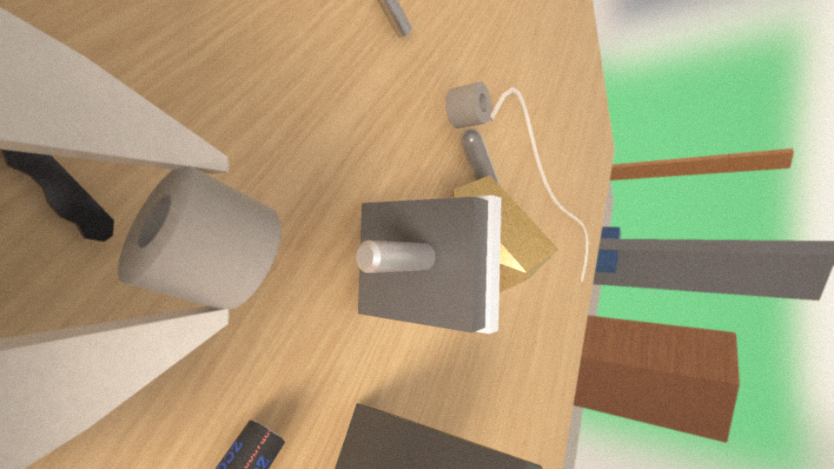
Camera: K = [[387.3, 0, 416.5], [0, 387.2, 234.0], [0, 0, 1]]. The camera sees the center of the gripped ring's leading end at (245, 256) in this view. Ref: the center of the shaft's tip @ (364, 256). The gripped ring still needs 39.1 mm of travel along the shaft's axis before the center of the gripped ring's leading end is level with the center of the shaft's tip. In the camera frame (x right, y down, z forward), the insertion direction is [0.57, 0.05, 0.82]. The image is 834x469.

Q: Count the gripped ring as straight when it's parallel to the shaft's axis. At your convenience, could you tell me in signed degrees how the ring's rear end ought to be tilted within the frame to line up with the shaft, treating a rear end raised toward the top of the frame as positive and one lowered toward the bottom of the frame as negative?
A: -20°
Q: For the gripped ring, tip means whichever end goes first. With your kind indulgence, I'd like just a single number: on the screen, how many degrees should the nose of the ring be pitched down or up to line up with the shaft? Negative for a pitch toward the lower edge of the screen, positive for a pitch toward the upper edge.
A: +20°
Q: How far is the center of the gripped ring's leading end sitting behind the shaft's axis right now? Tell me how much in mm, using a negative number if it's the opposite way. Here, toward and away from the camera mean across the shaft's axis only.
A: 0.7
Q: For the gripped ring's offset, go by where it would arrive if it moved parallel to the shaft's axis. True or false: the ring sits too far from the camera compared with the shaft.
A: True
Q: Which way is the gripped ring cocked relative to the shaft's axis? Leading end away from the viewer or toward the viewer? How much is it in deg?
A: 3° toward
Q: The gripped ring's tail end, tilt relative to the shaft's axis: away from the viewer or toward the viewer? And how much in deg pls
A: 3° away
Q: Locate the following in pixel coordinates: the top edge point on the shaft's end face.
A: (365, 244)
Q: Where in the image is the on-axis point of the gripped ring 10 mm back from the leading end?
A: (202, 239)
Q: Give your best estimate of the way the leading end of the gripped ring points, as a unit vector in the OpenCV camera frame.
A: [0.57, 0.39, 0.72]
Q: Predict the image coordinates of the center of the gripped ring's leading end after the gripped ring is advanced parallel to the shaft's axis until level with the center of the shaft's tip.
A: (363, 256)
